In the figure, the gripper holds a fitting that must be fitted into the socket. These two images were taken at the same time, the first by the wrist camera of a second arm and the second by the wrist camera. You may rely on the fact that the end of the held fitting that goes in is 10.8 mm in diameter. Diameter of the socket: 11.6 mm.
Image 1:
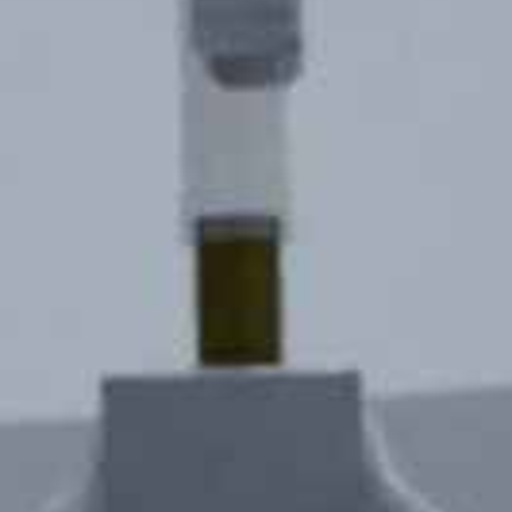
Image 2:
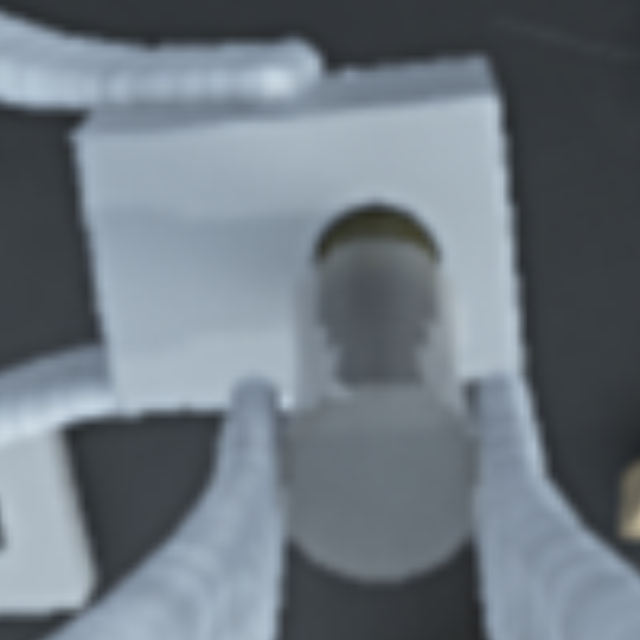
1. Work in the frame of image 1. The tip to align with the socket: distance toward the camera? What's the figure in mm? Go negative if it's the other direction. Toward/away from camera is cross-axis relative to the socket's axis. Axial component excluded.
0.0
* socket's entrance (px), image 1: [240, 365]
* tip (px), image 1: [240, 364]
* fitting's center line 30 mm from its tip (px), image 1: [234, 121]
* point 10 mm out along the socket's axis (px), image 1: [238, 283]
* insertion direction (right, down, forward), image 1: [0.02, 1.00, -0.10]
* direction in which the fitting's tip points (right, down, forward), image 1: [0.02, 1.00, -0.10]
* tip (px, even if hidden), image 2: [376, 265]
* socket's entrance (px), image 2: [376, 265]
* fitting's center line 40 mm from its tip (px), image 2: [378, 440]
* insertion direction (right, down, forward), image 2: [0.03, -0.19, 0.98]
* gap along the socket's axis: 0.2 mm
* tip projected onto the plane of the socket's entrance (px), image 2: [376, 265]
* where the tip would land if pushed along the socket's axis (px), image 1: [240, 365]
